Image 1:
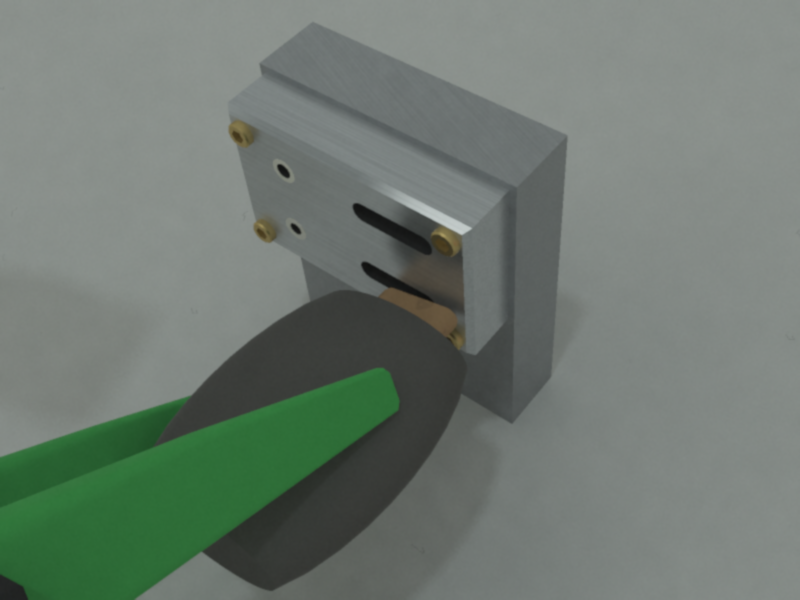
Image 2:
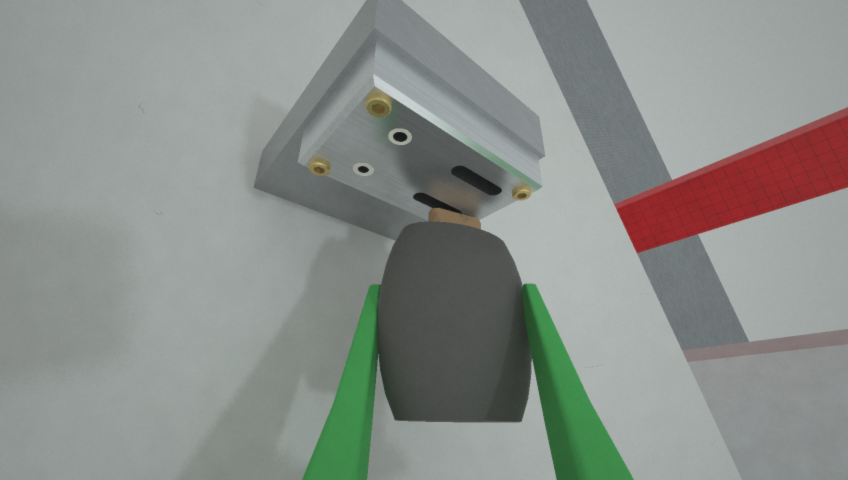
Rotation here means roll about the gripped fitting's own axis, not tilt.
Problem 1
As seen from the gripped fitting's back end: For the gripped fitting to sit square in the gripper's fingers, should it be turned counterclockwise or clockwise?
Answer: counterclockwise
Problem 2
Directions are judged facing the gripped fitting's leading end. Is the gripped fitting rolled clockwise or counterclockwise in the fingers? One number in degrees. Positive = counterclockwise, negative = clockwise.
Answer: 26
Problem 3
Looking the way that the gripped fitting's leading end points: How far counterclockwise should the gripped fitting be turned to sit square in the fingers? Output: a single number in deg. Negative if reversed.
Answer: 26
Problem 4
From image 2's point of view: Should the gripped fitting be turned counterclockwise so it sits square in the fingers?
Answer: yes
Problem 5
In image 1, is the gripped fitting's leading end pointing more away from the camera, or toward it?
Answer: away
